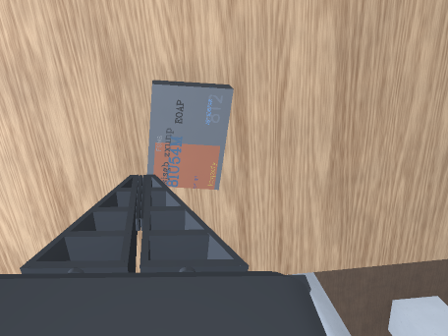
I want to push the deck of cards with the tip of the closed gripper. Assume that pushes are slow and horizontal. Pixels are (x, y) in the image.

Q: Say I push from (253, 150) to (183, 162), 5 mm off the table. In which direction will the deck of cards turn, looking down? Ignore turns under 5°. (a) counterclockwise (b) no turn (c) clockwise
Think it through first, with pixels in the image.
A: In the image, it goes mostly left.
The center of mass is at (186, 136).
The push's line passes below the center of mass.
Pushing left, below the center of mass, turns it clockwise.
Answer: c
